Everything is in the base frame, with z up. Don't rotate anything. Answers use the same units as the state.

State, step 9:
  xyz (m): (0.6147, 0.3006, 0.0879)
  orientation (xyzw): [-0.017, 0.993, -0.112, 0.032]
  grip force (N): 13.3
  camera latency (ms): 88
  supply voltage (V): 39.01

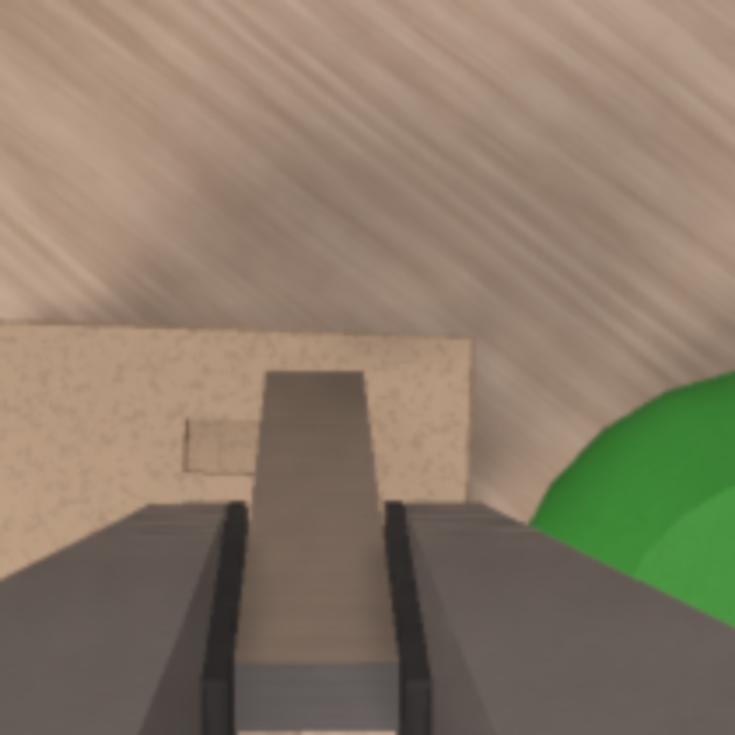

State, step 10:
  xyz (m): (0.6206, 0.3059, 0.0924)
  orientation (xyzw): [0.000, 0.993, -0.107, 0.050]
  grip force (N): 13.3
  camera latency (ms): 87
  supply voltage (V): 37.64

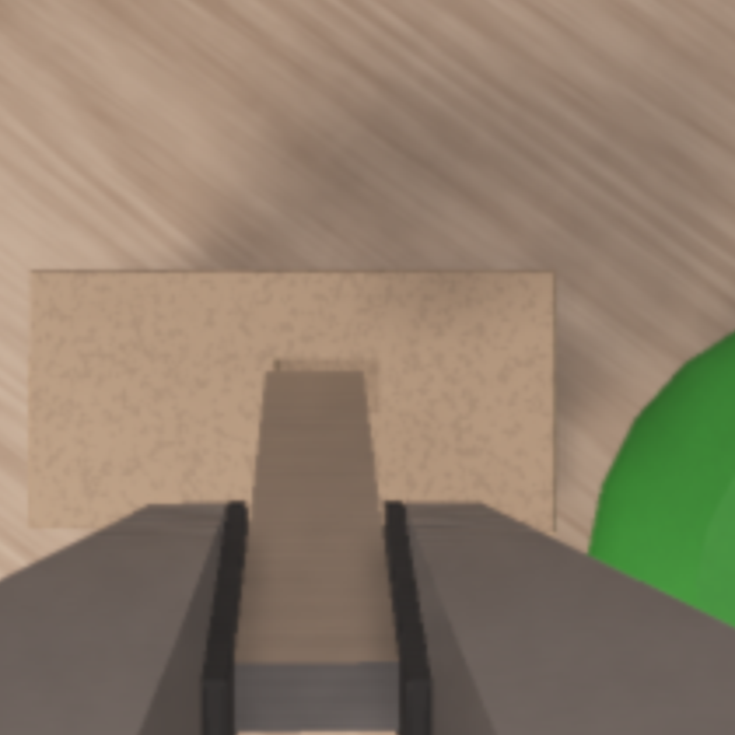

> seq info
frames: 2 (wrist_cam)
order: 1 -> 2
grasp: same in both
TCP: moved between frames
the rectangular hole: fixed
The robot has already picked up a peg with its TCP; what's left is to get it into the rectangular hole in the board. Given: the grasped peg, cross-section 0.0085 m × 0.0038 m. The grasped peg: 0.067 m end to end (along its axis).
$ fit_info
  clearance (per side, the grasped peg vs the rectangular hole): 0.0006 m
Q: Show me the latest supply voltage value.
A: 37.64 V
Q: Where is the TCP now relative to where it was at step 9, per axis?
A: (0.0059, 0.0053, 0.0045)
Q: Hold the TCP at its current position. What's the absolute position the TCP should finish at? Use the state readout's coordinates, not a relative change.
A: (0.6206, 0.3059, 0.0924)
